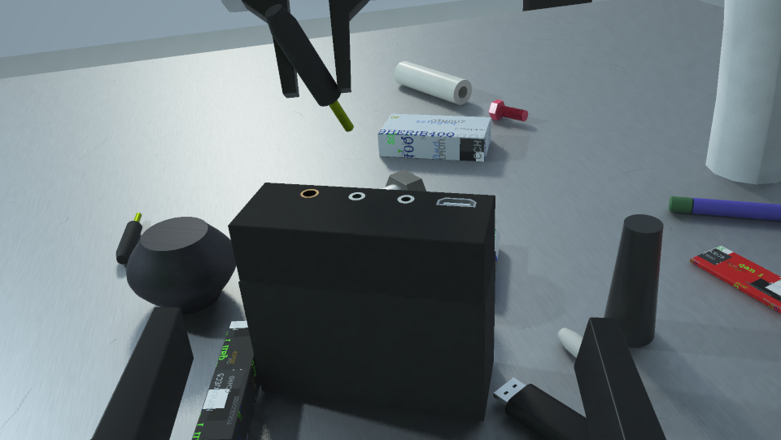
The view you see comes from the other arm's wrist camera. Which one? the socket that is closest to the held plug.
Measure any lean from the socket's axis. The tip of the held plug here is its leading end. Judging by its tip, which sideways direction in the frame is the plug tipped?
Right

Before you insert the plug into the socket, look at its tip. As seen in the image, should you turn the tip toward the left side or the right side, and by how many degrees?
The left side, 22 degrees

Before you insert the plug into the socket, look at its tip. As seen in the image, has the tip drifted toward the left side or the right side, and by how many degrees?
The right side, 22 degrees

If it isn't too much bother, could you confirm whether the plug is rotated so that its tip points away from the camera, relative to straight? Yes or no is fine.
Yes

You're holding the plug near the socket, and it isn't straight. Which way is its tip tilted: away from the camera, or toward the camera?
away

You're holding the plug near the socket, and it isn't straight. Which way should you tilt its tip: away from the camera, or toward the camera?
toward
